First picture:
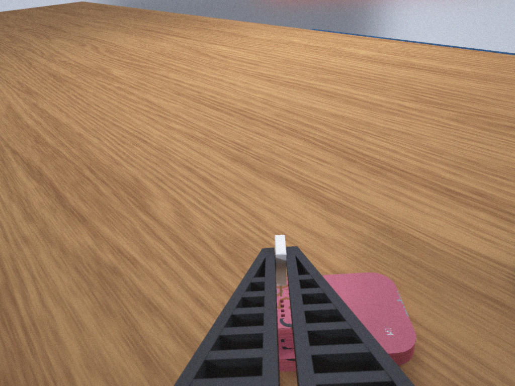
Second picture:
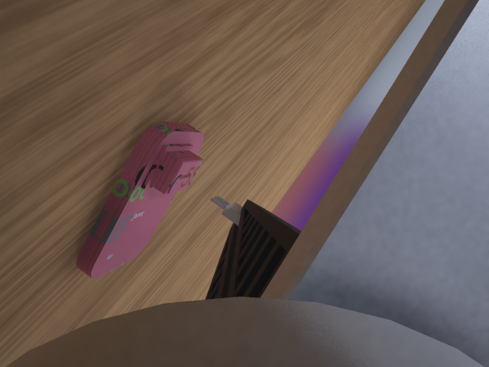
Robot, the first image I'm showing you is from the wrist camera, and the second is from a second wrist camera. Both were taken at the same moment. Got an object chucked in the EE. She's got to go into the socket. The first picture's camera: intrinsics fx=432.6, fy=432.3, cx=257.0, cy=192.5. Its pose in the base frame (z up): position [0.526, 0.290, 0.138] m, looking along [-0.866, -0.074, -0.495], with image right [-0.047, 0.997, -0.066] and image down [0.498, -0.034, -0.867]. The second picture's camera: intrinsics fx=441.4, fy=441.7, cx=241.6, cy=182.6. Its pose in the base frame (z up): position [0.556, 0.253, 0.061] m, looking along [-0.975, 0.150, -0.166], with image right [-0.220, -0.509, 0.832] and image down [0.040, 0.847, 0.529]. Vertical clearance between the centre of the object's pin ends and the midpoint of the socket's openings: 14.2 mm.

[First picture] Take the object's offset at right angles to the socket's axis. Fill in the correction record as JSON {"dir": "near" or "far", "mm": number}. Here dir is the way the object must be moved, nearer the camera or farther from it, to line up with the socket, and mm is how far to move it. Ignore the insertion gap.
{"dir": "far", "mm": 4.4}
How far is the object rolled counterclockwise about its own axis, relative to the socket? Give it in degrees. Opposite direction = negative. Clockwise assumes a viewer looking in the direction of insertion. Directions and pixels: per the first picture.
-1
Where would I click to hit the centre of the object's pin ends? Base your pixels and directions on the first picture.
(280, 288)
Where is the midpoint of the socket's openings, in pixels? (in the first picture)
(282, 308)
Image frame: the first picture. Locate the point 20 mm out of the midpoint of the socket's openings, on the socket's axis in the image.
(280, 268)
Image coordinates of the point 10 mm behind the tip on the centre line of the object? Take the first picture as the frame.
(280, 266)
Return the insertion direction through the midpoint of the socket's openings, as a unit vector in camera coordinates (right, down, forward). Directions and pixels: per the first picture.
[0.07, 0.87, 0.49]
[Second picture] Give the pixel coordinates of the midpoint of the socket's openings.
(185, 176)
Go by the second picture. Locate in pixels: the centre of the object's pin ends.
(214, 197)
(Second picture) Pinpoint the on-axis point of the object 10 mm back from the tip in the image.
(237, 213)
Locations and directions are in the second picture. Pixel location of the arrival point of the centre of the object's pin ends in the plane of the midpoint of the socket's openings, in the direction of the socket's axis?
(181, 176)
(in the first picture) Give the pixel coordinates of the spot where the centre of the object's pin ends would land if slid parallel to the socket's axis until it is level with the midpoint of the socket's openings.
(282, 316)
